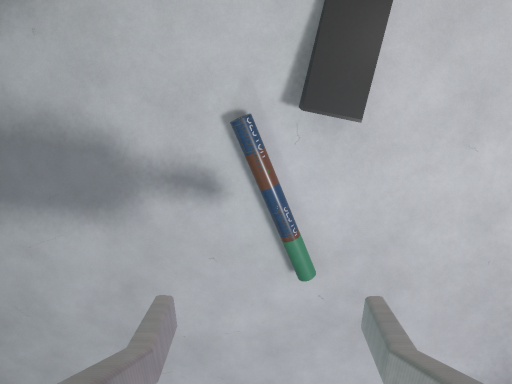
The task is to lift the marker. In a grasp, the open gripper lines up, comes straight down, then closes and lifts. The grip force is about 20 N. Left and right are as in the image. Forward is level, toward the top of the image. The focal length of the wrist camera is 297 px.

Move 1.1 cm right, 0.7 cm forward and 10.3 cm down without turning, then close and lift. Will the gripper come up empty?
Yes

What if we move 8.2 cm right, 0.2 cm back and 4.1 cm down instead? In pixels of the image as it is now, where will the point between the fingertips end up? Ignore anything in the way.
(414, 264)

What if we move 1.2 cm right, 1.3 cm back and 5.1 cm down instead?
(285, 267)

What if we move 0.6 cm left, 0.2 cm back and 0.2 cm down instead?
(254, 313)

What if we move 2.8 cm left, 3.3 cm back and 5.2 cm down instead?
(222, 291)
